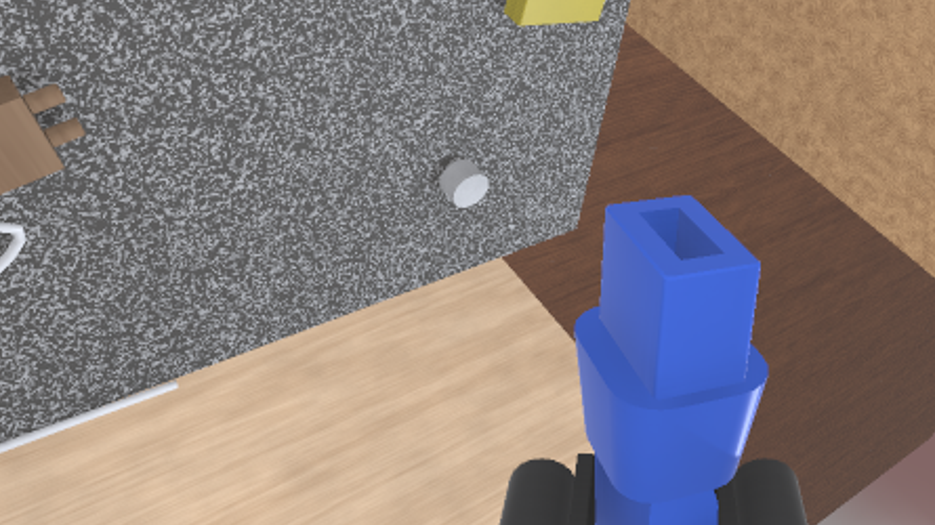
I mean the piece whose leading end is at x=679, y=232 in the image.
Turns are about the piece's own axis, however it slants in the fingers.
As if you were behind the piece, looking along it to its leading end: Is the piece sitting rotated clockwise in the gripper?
yes

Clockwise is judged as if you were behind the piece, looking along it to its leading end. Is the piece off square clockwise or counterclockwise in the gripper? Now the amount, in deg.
clockwise, 23.6 degrees
